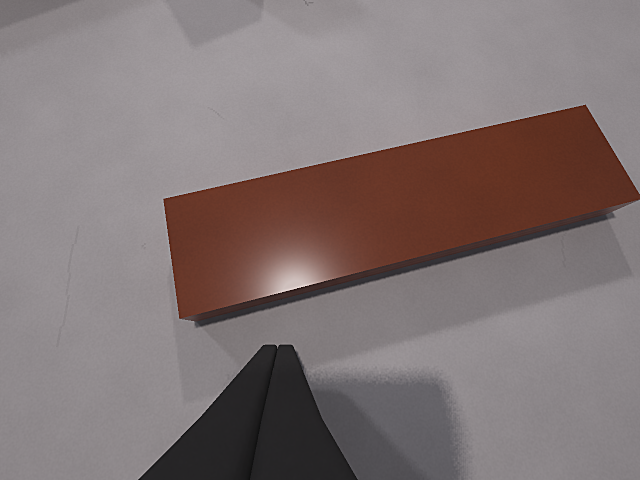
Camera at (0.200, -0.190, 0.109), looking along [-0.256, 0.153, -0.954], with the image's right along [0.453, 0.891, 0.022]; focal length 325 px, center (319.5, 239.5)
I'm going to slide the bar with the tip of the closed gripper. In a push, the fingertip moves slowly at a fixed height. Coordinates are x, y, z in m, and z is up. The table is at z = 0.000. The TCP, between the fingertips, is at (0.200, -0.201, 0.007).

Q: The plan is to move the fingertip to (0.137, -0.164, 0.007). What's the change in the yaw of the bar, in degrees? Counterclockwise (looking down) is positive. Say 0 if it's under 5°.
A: -37
